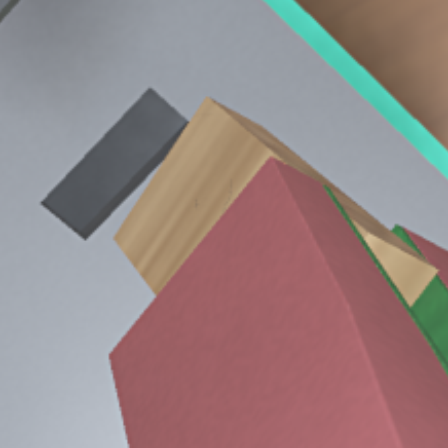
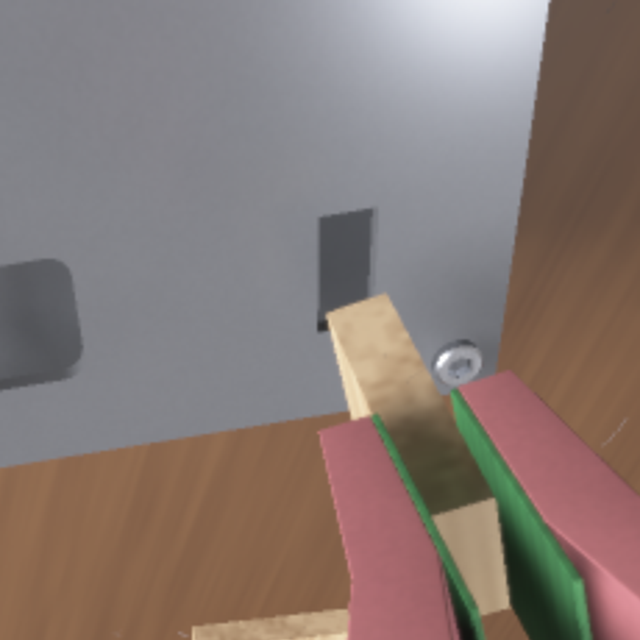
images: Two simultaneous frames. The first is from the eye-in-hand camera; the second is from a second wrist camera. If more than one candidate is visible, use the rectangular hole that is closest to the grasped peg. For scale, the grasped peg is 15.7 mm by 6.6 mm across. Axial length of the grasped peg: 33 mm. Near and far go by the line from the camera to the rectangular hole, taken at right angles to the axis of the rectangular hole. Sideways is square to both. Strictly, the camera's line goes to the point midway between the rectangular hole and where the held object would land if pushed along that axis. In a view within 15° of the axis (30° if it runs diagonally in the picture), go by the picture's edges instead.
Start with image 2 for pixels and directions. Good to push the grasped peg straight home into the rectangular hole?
Not yet. Turn the grasped peg 12.0° clockwise, as seen from its tail end. Shift the grasped peg 2.2 mm right and 3.3 mm to the near side. Then guide it straight in.
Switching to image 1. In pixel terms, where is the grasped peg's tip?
(186, 183)
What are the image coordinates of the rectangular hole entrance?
(117, 165)
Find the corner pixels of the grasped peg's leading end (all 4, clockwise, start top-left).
(206, 95), (262, 126), (168, 265), (112, 238)
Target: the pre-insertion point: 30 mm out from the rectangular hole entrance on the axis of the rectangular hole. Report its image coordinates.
(216, 291)
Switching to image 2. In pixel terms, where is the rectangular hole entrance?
(347, 272)
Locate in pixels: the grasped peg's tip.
(368, 357)
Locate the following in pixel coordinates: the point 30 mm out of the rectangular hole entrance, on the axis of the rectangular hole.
(429, 428)
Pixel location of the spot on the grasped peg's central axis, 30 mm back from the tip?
(456, 544)
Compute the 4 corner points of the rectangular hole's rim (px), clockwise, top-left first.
(319, 217), (379, 206), (373, 323), (317, 332)
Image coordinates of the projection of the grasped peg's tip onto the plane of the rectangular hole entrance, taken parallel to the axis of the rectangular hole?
(340, 301)
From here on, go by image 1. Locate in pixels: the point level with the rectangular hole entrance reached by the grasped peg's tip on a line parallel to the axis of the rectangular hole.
(149, 141)
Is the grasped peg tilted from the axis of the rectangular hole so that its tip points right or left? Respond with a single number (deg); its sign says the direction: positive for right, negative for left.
-0.8
